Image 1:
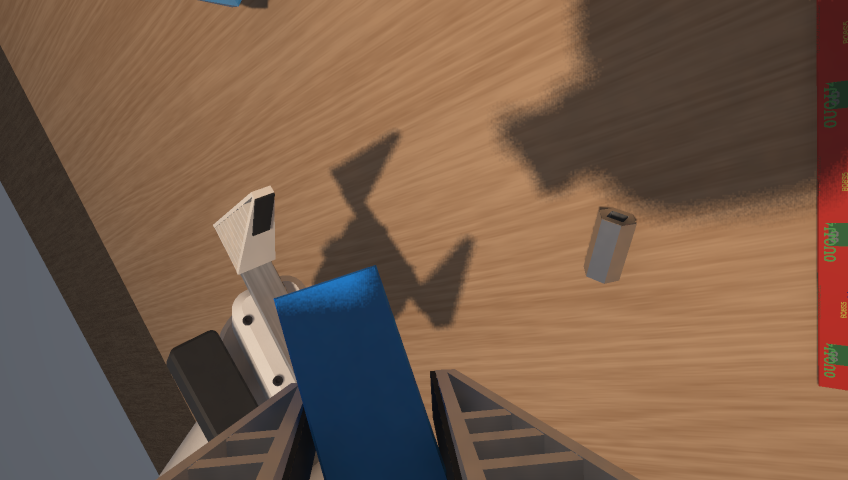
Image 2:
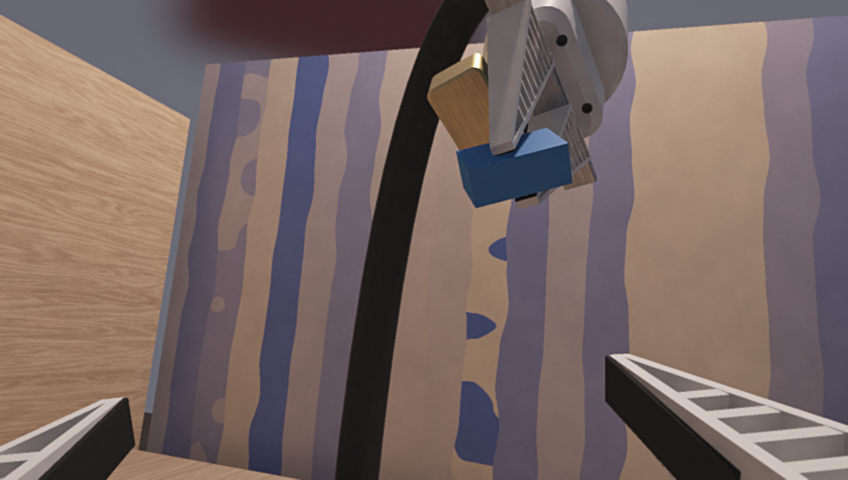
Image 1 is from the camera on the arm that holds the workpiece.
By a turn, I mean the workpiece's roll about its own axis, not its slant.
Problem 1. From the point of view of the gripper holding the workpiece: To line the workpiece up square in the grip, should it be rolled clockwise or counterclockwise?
Clockwise

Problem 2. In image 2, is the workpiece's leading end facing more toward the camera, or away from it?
Toward

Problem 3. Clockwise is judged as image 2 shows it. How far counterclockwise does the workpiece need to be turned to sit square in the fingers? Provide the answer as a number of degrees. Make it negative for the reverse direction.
15
